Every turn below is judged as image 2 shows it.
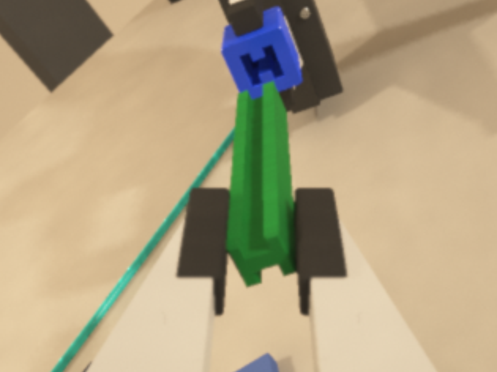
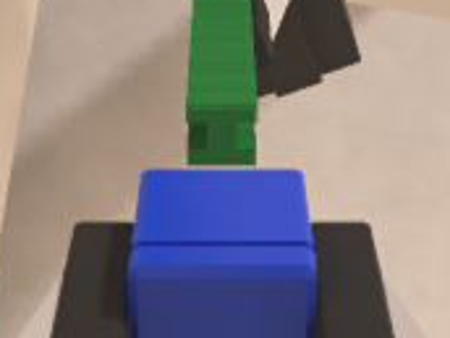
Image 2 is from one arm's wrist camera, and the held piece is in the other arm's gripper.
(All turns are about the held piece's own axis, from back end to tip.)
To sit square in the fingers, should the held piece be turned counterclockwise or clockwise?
counterclockwise
